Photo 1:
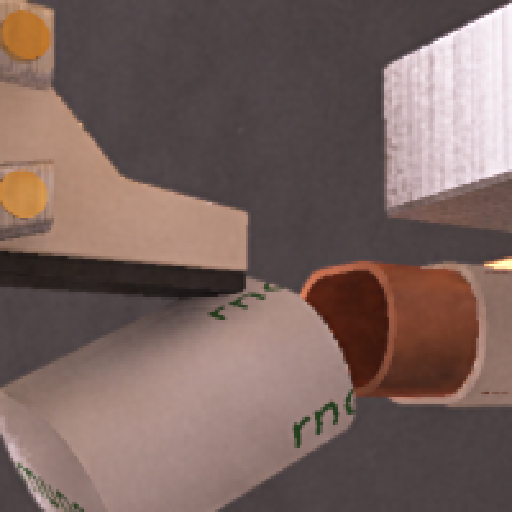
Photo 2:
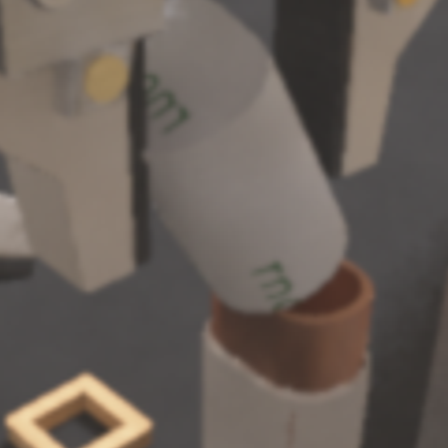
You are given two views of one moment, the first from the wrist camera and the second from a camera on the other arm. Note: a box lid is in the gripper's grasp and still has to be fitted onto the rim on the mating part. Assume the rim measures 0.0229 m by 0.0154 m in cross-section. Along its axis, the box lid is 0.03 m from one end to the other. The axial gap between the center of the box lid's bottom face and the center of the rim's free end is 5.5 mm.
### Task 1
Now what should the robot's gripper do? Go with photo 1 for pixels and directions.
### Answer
Swing the box lid's back end 28° toward the top of the picture, pivoting on its leading end. Twist it 16° counterclockwise, as seen from its back end. Shift the box lid 2.8 mm toward the top of the picture and 3.5 mm to the near side. Then slide it straight on.

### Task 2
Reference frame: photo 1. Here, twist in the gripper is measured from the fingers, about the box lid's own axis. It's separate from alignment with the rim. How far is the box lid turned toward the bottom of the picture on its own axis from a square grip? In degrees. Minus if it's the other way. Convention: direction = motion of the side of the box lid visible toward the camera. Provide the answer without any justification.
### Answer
+16

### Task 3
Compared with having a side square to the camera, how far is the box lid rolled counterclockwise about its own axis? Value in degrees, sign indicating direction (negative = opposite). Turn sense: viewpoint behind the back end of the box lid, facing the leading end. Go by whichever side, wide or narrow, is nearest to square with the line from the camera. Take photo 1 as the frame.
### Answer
-27
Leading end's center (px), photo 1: (284, 351)
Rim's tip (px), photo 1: (341, 330)
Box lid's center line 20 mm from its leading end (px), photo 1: (138, 432)
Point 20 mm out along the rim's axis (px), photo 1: (181, 321)
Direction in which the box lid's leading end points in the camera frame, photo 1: [0.73, -0.46, 0.50]
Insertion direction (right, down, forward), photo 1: [0.82, 0.02, 0.57]
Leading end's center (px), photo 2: (259, 232)
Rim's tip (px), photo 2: (291, 272)
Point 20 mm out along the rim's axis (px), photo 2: (299, 135)
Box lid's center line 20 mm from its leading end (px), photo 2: (202, 130)
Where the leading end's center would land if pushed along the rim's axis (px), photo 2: (257, 267)
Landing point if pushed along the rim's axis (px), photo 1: (325, 353)

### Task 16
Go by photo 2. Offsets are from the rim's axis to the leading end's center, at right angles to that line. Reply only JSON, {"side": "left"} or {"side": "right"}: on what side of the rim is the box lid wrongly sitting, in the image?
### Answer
{"side": "left"}
